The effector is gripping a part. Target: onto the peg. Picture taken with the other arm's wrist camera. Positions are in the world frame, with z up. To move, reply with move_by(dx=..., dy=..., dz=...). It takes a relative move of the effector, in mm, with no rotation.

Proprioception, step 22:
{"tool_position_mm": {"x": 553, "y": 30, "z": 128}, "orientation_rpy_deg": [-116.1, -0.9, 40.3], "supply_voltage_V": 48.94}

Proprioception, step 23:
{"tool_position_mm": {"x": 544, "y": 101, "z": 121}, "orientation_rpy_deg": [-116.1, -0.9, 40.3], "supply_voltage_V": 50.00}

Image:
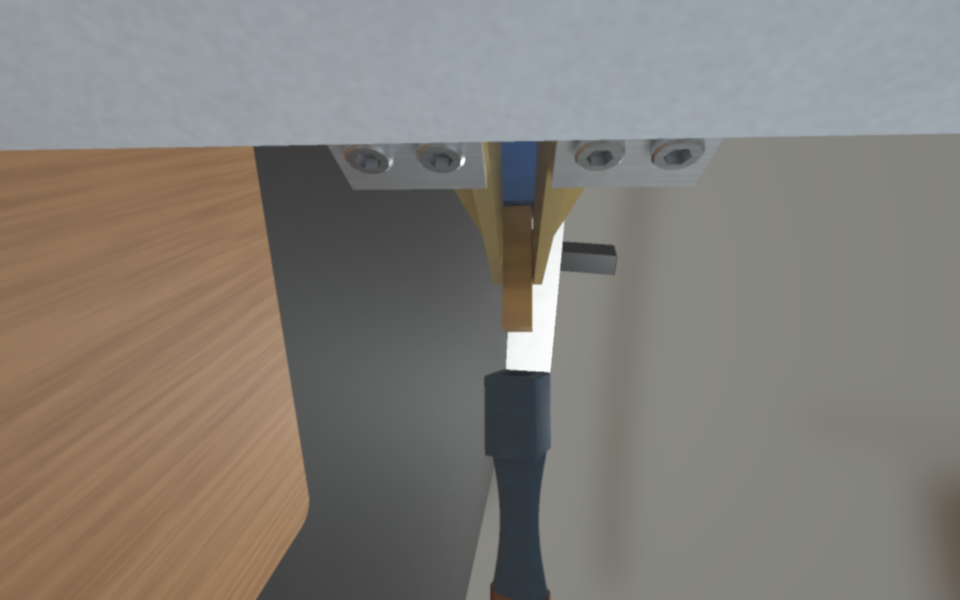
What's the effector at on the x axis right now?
544
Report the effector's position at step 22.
{"x": 553, "y": 30, "z": 128}
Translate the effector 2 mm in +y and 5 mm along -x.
move_by(dx=-5, dy=2, dz=0)
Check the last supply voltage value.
50.00 V
